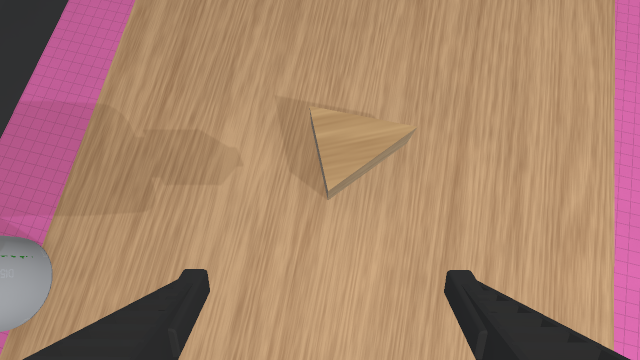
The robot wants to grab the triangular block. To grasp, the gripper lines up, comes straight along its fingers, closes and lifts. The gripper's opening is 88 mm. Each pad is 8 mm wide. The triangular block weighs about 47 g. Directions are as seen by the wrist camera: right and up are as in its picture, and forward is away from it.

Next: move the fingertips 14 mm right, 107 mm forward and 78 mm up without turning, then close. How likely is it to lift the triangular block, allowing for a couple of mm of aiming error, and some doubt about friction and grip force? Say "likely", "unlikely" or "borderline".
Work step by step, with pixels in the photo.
Open fingertips: (280, 121) and (409, 120)
Their height above the table: 44 mm
Way in: clear.
Between the pads: nothing. They close 8 mm short of it.
Answer: unlikely
